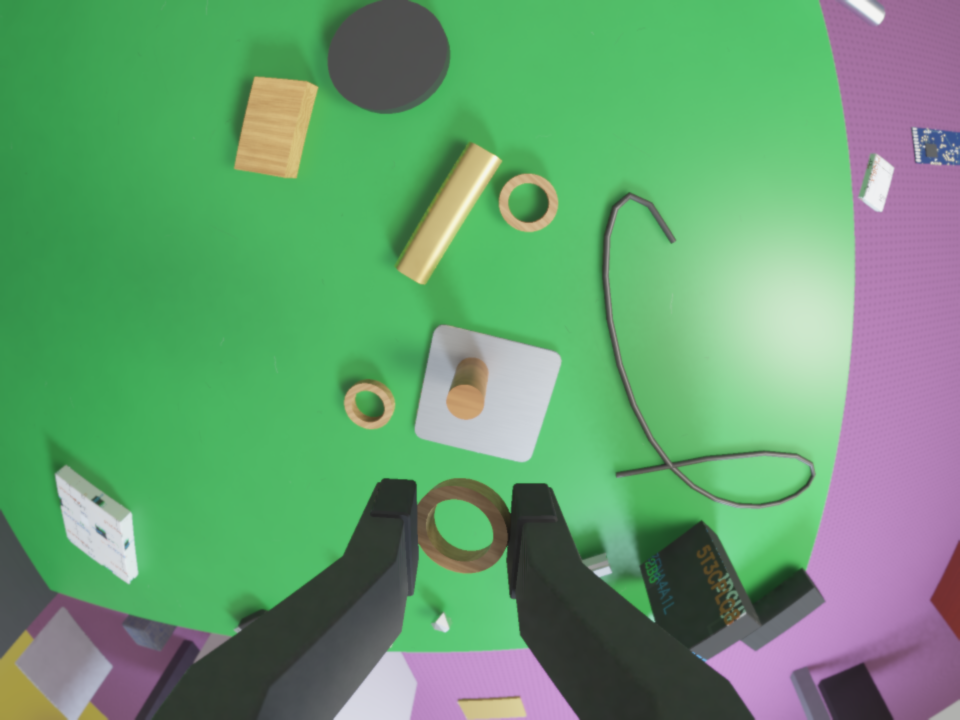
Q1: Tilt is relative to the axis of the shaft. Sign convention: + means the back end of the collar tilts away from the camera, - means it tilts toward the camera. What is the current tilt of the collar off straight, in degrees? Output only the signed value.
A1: -11
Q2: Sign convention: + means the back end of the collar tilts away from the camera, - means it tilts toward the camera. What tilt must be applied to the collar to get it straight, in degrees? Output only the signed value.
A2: +11
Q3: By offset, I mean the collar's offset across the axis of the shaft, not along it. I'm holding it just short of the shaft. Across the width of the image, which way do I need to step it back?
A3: To the left.
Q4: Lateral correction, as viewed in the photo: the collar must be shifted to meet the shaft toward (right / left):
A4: Left
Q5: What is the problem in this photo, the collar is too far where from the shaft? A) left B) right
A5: B
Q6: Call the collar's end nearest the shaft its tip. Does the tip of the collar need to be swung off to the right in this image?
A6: No.
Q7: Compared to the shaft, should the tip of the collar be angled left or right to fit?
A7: Left.
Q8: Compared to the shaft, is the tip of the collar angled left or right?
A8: Right.
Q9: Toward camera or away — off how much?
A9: 2.7 mm toward the camera.
